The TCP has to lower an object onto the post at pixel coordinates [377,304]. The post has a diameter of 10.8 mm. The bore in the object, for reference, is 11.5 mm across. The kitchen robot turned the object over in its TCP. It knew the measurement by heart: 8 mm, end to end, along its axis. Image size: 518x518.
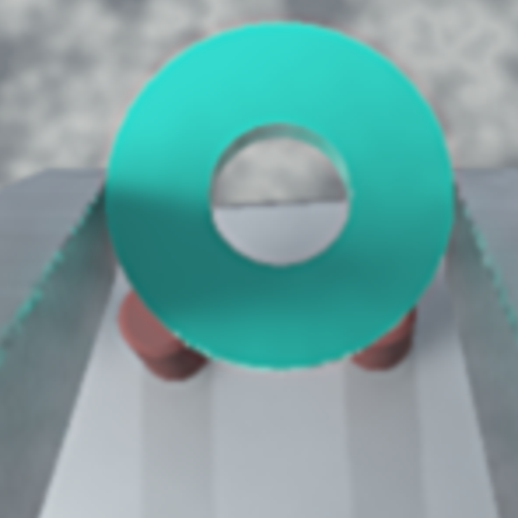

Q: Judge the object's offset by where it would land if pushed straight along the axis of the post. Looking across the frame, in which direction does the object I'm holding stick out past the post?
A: To the left.
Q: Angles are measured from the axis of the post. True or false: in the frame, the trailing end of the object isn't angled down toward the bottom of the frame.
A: False
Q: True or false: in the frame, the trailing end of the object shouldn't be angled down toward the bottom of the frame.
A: True
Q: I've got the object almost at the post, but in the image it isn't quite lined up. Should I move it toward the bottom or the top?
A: top
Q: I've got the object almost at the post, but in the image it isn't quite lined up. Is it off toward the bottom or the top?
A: bottom
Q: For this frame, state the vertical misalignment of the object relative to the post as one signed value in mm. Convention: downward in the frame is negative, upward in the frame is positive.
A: -9 mm
